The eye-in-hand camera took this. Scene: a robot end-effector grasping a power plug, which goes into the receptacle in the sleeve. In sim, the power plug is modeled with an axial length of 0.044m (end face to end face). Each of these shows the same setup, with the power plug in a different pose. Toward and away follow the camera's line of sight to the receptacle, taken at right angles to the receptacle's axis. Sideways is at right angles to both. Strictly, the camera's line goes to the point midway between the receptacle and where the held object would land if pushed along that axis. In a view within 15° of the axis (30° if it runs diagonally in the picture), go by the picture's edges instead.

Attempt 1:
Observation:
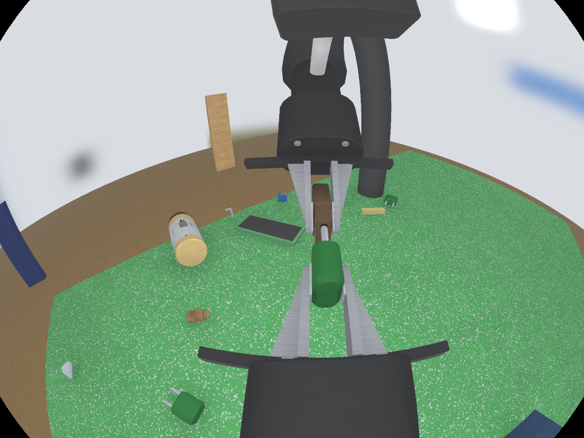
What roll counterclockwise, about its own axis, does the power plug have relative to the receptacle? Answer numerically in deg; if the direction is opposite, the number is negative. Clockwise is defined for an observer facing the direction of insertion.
0.0
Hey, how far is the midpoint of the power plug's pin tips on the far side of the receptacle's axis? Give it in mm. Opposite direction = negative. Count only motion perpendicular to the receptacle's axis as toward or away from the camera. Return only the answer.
0.0
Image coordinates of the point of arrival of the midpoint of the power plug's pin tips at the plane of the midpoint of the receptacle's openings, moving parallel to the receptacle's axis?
(323, 237)
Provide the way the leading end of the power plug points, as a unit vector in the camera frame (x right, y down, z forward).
[0.05, -0.63, 0.77]
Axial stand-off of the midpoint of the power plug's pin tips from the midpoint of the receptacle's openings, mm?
0.5 mm

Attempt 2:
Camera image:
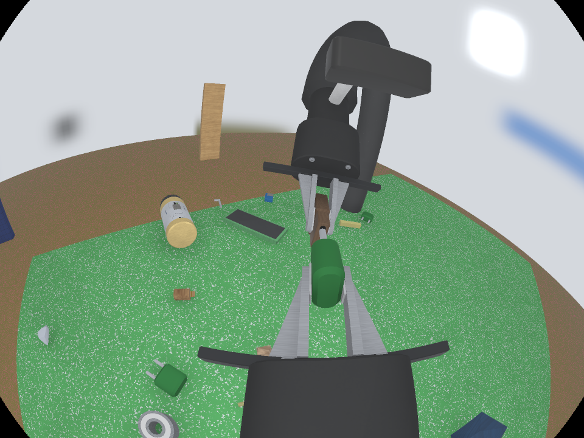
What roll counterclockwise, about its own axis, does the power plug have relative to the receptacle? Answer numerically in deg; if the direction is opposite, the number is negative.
+12.2
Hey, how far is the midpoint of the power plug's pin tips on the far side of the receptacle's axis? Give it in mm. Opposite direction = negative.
-22.8
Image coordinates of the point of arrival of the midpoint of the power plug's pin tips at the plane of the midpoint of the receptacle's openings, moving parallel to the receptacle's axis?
(319, 215)
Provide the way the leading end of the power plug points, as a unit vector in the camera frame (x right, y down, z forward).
[0.03, -0.50, 0.86]
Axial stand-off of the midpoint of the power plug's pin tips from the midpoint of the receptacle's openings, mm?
30.9 mm

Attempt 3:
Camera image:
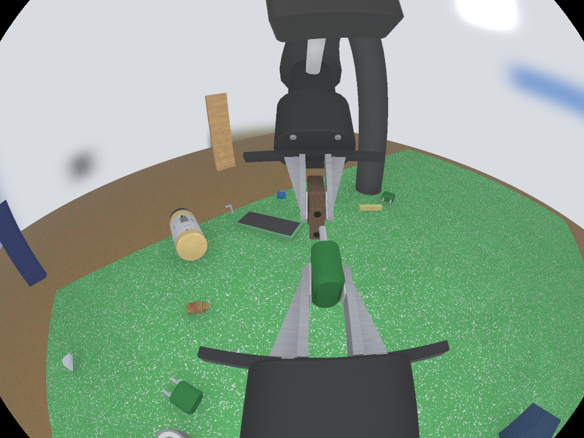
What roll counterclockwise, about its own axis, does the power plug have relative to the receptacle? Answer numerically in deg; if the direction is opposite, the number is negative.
0.0
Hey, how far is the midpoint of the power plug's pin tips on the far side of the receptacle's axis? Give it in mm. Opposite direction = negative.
+1.2
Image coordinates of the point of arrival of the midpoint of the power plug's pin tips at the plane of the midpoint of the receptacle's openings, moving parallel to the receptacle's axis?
(320, 226)
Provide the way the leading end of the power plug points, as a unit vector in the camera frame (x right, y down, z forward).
[0.02, -0.63, 0.77]
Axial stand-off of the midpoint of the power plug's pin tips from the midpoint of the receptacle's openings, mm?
12.4 mm

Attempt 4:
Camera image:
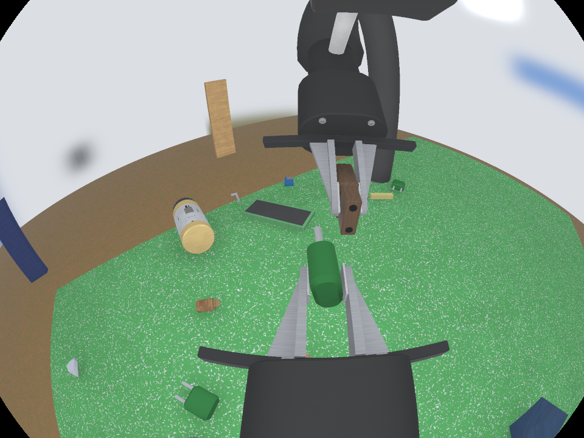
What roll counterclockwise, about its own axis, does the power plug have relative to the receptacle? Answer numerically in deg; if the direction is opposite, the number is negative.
+11.8
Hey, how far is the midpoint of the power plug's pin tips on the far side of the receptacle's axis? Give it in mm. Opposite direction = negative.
+10.1
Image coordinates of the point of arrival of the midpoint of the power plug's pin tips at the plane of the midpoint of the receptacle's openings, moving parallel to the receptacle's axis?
(319, 234)
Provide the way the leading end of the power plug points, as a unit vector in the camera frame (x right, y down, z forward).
[-0.01, -0.63, 0.78]
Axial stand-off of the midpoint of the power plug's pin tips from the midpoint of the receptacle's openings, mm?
3.3 mm

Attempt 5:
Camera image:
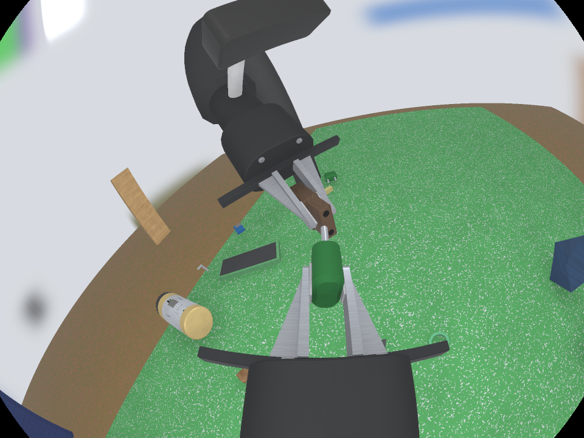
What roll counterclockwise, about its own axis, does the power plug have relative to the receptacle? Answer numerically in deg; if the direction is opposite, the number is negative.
-15.7
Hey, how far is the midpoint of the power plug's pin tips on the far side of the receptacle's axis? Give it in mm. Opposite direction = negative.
-7.9
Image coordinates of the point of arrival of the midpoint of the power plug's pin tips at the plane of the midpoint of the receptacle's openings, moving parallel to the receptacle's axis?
(313, 229)
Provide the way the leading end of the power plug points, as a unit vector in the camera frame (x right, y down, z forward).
[0.05, -0.63, 0.77]
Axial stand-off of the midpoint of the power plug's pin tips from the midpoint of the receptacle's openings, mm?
11.8 mm

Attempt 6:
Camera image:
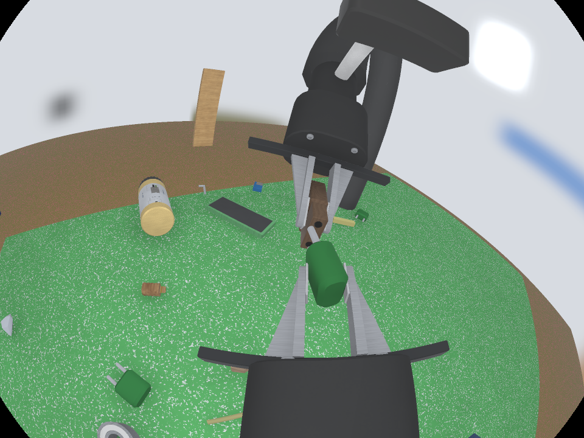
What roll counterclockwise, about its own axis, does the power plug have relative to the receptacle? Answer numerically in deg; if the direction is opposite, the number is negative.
+17.1
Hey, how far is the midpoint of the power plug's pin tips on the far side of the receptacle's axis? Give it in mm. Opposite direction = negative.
+0.6
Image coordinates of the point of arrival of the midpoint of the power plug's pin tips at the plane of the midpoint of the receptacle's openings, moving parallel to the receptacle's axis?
(310, 235)
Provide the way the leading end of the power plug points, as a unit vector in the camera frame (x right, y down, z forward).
[-0.23, -0.64, 0.73]
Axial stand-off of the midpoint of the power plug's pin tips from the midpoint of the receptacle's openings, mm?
2.4 mm
